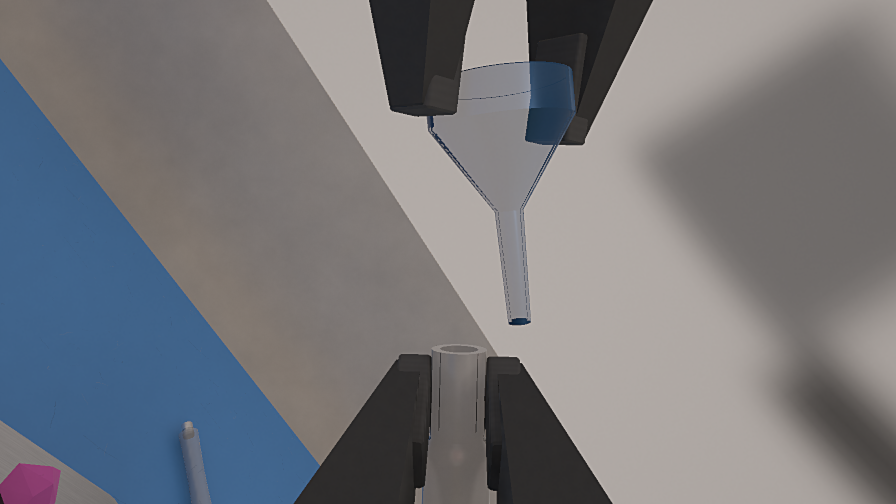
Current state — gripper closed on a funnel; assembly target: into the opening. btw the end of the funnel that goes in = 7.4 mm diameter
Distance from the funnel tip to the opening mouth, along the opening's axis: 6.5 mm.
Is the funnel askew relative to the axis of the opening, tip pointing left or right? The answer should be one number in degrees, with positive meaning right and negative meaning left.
7

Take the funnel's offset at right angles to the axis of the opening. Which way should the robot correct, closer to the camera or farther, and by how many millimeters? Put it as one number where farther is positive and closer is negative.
-5.7 mm

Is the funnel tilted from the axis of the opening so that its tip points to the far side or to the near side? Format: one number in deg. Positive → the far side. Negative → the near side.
6

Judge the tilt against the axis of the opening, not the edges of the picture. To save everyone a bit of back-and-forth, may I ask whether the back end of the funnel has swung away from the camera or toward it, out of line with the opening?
Toward
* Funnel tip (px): (519, 322)
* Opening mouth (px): (459, 349)
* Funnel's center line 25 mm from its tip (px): (510, 227)
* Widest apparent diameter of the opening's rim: 38 px
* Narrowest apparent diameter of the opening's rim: 7 px
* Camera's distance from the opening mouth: 13.5 cm
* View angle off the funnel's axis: 77 degrees
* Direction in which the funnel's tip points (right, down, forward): [0.10, 0.99, 0.09]
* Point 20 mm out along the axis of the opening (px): (461, 270)
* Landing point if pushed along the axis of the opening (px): (519, 347)
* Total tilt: 9 degrees
